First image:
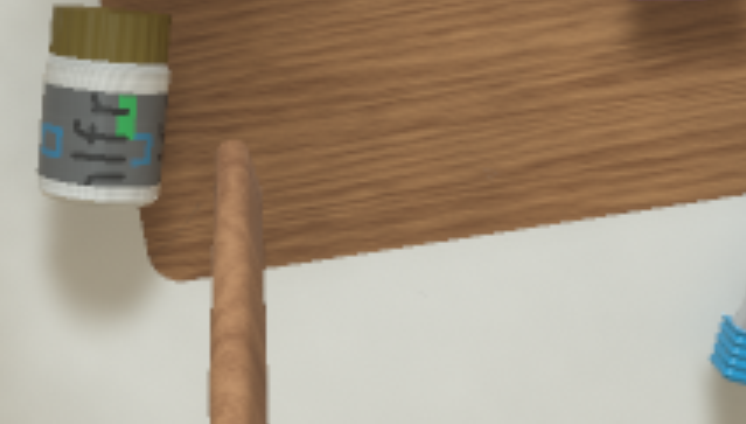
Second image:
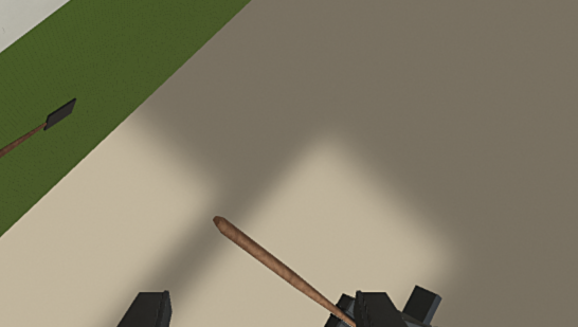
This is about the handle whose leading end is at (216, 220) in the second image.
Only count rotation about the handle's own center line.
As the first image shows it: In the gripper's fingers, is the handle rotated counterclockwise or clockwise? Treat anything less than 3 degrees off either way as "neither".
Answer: counterclockwise
